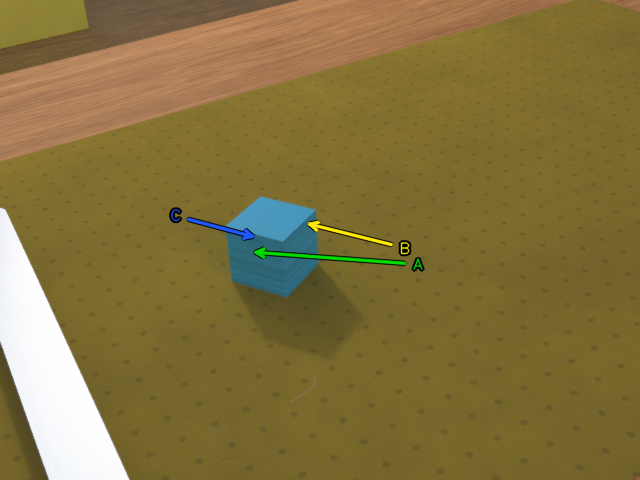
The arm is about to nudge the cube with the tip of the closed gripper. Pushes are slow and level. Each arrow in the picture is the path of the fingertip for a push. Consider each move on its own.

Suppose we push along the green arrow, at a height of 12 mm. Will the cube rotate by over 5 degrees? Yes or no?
Yes

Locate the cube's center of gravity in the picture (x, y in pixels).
[273, 245]

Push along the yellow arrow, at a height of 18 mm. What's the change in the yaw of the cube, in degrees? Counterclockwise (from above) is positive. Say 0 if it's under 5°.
37
